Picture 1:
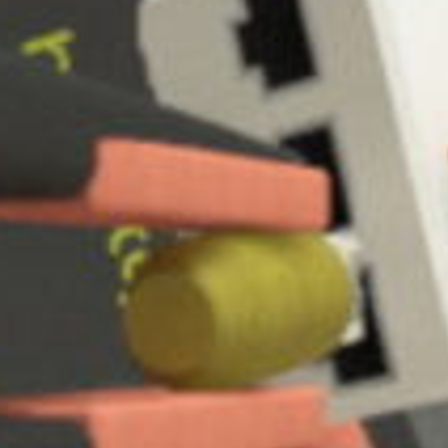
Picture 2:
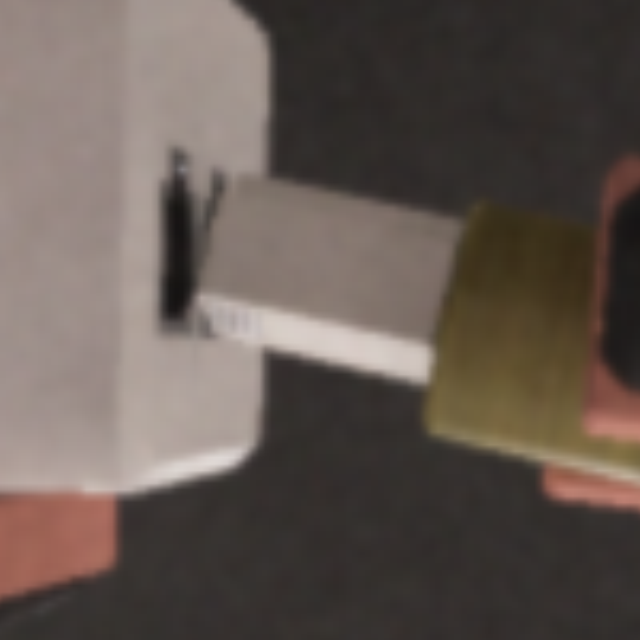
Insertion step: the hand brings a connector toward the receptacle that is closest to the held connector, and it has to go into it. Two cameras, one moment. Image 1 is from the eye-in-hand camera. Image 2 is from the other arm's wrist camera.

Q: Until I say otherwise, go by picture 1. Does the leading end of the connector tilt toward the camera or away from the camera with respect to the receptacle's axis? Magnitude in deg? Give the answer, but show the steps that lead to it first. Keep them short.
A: If it were straight, the connector would be seen about 30° from end-on
It's seen about 19° from end-on
Its tail end leans 30 - 19 = 11° toward the camera, so its leading end points away from the camera
Answer: 11° away
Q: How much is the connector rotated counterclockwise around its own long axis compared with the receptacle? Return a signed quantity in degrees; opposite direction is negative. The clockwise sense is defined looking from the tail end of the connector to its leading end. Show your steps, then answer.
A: Across its leading end, its midline runs from (331, 236) to (335, 337)
Matched to the receptacle, that would run from (321, 238) to (345, 335)
So it's rolled about 12° clockwise
Answer: -12
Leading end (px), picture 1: (333, 286)
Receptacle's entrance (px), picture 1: (352, 330)
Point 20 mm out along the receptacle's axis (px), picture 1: (260, 353)
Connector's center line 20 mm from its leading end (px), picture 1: (274, 300)
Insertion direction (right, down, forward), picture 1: [0.45, -0.10, 0.89]
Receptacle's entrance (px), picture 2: (176, 261)
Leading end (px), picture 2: (215, 263)
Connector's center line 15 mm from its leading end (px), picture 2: (448, 316)
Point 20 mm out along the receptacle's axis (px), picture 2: (505, 267)
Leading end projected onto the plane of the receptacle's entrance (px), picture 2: (189, 262)
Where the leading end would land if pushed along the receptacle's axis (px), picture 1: (340, 285)
